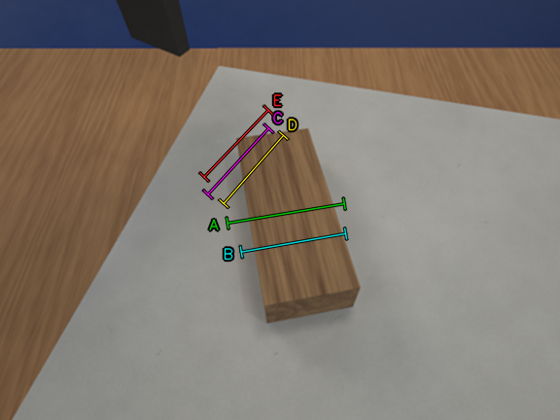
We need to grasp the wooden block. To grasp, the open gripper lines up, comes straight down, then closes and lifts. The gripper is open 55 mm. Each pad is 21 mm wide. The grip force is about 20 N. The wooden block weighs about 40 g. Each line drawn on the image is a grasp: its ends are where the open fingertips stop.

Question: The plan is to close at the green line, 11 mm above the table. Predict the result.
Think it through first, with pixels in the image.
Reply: Open fingertips: (227, 223) and (344, 203)
Way in: clear.
The fingers overlap it by 9 mm from their tips.
Width at the pads: 36 mm
Once gripped, the pads press on it head-on.
Weight: about 40 g
Center of mass: (289, 215), 1 mm horizontally from the middle of where it's gripped
The pads can hold that.
Answer: It's held firmly, and lifts cleanly.
